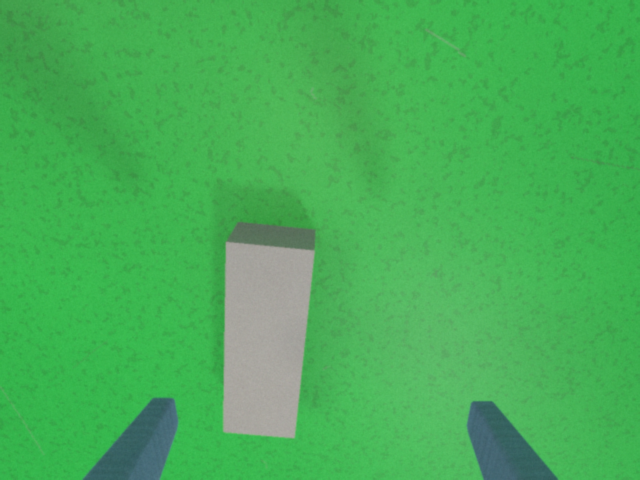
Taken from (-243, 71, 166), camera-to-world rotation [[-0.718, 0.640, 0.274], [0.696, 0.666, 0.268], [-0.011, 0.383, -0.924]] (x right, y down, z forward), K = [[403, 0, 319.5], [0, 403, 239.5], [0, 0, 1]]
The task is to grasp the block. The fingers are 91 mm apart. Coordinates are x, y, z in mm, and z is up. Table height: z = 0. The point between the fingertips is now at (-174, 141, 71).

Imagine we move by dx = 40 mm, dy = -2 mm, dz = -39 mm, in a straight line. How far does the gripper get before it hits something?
All the way

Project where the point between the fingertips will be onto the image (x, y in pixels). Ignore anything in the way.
(252, 386)

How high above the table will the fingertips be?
32 mm

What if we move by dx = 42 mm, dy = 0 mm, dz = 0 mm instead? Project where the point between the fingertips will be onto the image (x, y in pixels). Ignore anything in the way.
(234, 476)

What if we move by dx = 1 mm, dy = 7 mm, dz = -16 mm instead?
(335, 390)

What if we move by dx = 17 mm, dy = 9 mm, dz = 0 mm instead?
(303, 454)

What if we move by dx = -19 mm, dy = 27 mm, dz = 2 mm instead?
(425, 434)

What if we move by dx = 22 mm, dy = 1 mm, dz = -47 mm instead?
(288, 356)

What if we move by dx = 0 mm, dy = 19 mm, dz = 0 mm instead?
(361, 444)
